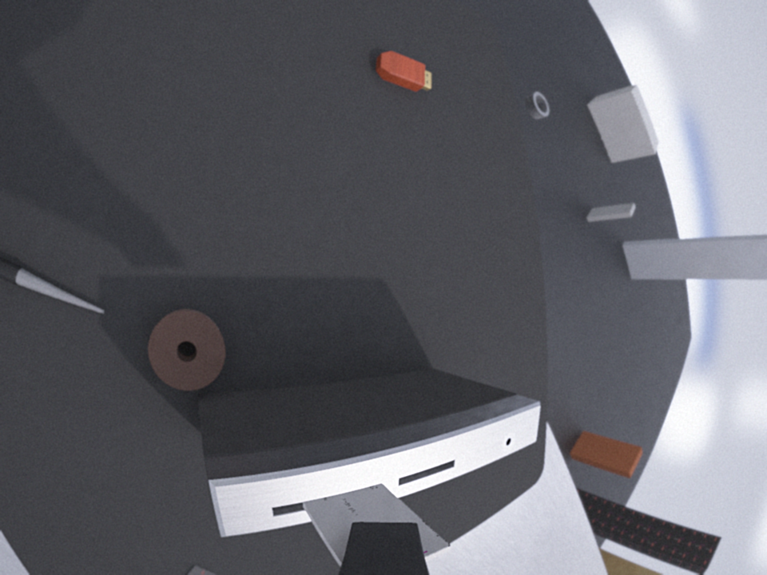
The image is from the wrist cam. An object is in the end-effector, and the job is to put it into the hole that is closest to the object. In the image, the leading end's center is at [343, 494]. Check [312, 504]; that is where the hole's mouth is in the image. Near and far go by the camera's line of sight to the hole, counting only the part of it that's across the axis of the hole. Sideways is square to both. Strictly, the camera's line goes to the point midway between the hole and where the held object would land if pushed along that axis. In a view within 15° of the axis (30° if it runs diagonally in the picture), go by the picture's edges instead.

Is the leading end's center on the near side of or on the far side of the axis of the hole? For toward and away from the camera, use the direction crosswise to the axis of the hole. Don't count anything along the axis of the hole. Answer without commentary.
Near side
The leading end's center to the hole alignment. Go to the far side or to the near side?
Far side
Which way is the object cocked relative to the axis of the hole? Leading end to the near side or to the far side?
Near side
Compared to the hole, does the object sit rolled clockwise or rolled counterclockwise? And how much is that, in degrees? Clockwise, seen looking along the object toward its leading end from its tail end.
0°
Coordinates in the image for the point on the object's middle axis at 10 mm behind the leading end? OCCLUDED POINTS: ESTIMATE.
[359, 514]
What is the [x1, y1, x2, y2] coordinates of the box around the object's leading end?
[302, 482, 381, 506]
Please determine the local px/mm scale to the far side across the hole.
2.5
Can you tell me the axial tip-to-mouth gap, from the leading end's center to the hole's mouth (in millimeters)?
11.2
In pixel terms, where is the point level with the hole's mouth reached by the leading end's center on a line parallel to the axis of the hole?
[328, 476]
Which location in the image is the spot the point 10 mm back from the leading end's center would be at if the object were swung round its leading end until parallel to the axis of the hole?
[360, 513]
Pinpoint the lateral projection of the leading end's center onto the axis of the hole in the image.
[325, 524]
